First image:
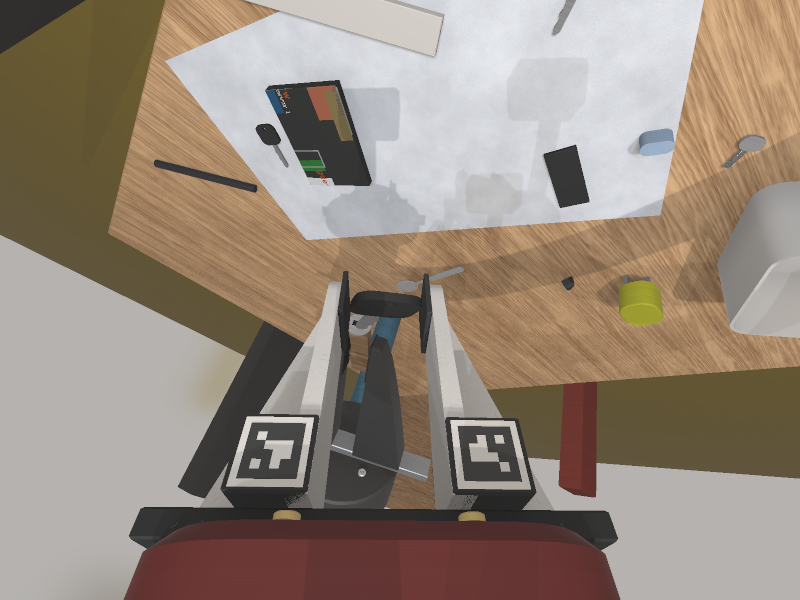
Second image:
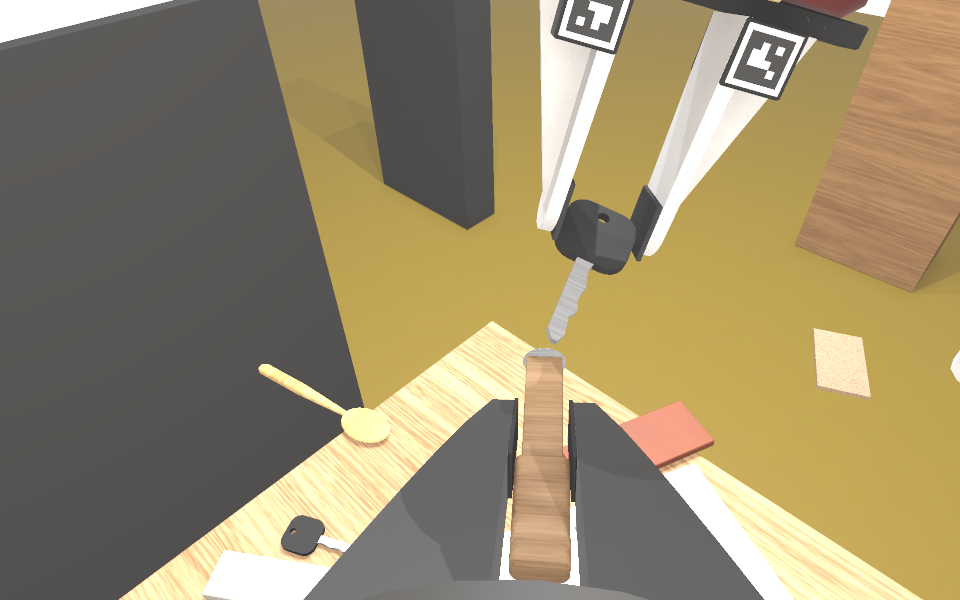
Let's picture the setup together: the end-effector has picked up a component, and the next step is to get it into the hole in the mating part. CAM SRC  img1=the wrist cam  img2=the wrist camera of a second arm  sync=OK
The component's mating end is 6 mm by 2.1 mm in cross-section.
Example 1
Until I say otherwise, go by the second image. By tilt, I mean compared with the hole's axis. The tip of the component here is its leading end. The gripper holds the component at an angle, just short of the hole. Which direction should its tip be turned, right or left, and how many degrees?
Right, 18 degrees
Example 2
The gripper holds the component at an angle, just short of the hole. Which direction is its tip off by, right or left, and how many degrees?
Left, 18 degrees
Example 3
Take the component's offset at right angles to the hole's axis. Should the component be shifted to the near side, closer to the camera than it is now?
No
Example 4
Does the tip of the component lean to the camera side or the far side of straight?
It leans to the far side, by 9°.
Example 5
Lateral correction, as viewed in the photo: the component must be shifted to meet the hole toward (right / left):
Left
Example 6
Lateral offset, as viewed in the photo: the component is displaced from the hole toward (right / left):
Right
